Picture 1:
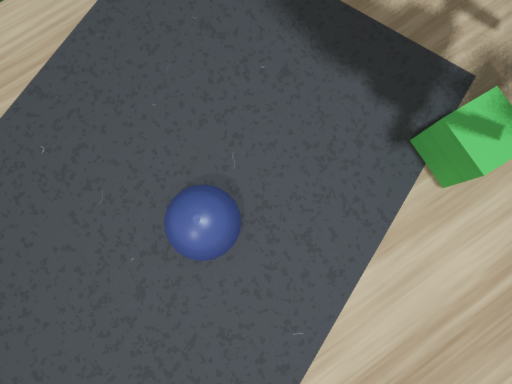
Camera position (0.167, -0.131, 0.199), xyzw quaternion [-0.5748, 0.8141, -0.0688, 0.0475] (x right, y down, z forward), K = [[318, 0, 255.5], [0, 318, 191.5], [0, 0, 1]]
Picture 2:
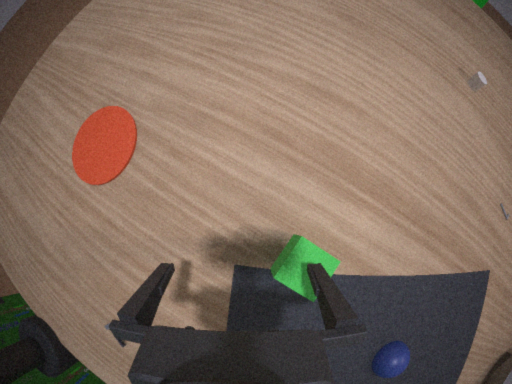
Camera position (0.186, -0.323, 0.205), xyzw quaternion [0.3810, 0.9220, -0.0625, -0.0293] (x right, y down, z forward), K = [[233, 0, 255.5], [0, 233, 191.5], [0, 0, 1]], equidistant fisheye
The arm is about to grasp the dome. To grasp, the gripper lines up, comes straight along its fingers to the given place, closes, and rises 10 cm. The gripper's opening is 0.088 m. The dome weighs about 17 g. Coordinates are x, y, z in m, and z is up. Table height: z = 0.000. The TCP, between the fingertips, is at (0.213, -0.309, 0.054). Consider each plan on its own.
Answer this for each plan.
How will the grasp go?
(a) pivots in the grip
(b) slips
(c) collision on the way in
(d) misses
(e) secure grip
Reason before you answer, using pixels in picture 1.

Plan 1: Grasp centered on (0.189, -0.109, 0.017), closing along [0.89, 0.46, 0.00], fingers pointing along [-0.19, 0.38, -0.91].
Open fingertips: (153, 170) and (262, 275)
Their height above the table: 0.017 m
Way in: clear.
The fingers overlap it by 0.008 m from their tips.
They meet a corner or a slope.
That's too steep for friction to hold.
Answer: b

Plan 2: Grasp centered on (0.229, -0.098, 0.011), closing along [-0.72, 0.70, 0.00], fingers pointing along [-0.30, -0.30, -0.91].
Open fingertips: (134, 233) and (201, 105)
Their height above the table: 0.011 m
Way in: clear.
Between the pads: nothing. They close 0.017 m to the side of it.
Answer: d
